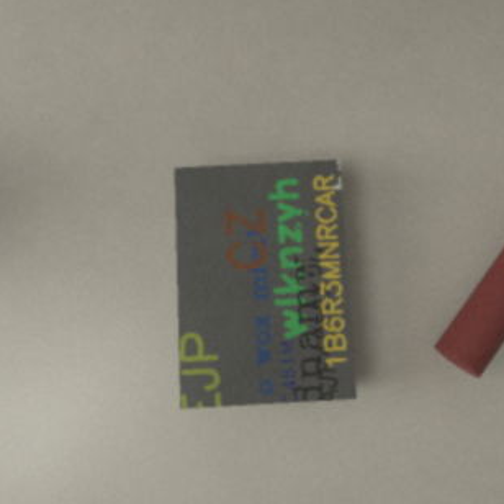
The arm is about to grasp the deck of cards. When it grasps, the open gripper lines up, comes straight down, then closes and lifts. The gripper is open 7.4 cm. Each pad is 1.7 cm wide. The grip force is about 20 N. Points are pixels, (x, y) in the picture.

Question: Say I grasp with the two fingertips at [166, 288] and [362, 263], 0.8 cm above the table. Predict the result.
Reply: It's held firmly, and lifts cleanly.
